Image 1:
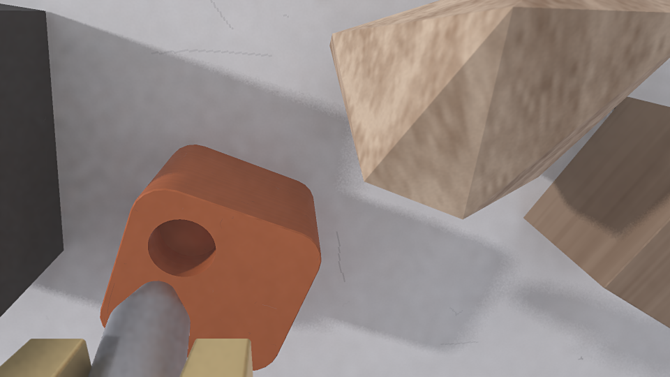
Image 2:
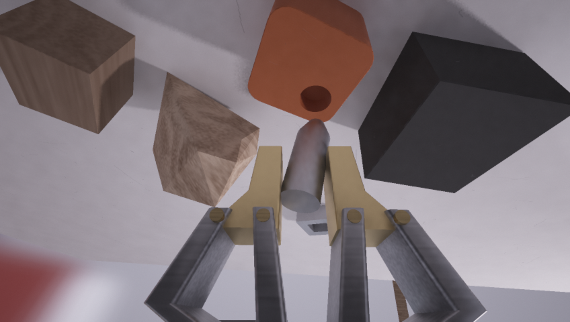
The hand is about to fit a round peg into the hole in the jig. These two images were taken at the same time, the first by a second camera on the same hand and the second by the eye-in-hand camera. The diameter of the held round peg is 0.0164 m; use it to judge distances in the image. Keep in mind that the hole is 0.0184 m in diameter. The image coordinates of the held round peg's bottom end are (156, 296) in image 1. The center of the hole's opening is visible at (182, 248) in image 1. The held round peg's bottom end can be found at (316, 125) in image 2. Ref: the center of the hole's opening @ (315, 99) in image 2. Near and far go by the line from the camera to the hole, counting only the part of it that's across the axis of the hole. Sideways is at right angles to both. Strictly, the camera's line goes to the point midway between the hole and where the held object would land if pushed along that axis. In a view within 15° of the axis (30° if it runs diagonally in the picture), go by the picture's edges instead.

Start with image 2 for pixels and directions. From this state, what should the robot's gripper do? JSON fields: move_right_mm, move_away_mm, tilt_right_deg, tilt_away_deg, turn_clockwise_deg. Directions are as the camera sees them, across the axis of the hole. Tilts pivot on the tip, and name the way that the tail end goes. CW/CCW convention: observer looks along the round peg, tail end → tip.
{"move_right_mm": -1.0, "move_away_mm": -0.1, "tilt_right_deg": 7, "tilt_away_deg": 4, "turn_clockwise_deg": 0}
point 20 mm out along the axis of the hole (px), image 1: (162, 291)
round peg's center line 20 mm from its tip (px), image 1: (141, 363)
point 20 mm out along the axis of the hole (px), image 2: (314, 122)
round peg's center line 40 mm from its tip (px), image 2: (302, 187)
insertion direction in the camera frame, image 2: [0.11, -0.78, 0.61]
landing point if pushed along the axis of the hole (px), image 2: (316, 99)
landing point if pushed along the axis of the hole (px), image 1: (178, 248)

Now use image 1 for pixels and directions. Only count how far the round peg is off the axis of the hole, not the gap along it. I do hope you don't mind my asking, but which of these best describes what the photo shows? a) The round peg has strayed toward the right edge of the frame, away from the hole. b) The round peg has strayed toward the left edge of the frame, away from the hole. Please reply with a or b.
b

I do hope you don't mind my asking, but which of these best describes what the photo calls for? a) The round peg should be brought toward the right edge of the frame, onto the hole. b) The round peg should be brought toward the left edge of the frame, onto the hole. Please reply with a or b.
a
